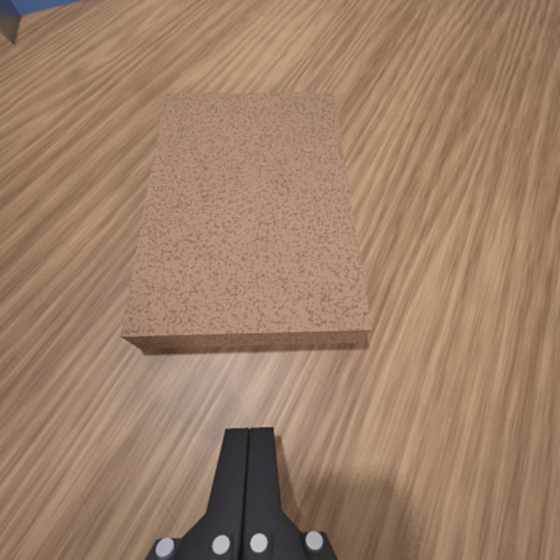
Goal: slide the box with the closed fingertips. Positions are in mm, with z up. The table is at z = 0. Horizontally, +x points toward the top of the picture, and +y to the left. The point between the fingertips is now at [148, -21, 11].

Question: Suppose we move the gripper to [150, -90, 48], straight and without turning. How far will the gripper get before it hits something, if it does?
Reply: All the way
